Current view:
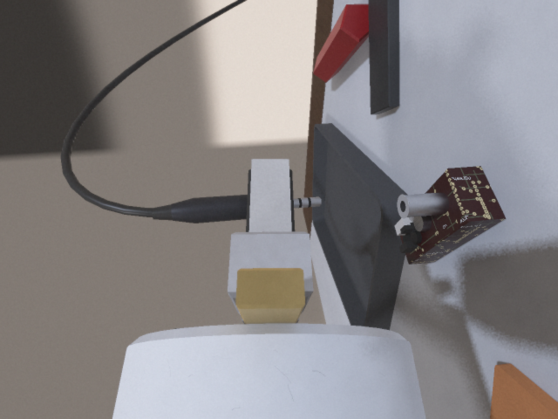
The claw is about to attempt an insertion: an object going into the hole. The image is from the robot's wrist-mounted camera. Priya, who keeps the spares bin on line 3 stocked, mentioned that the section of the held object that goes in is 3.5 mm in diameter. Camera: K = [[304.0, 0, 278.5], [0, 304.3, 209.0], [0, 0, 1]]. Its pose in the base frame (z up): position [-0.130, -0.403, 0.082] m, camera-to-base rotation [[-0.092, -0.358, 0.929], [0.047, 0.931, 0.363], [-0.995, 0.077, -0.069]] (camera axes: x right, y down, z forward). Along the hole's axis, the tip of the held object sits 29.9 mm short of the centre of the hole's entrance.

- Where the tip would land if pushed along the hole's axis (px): (398, 195)
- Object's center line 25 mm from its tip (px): (253, 206)
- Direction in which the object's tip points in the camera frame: [0.97, -0.07, 0.22]

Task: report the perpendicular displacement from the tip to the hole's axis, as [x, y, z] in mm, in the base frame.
[-4.0, 2.9, 0.0]
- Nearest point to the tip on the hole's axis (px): (322, 212)

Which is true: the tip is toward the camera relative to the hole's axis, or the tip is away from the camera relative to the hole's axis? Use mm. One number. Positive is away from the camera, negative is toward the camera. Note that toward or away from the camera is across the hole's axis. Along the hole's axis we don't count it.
3

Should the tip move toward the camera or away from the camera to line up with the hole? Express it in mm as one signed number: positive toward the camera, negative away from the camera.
3
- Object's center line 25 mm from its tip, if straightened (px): (252, 206)

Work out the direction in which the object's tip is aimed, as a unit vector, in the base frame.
[0.15, 0.06, -0.99]

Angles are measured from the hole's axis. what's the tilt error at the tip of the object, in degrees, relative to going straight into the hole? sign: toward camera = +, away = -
-9°

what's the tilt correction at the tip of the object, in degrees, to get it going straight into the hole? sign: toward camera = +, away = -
+9°

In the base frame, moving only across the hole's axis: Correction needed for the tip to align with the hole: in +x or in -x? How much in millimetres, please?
4 mm -x
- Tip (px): (320, 201)
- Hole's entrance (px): (403, 206)
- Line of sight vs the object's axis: 69 degrees
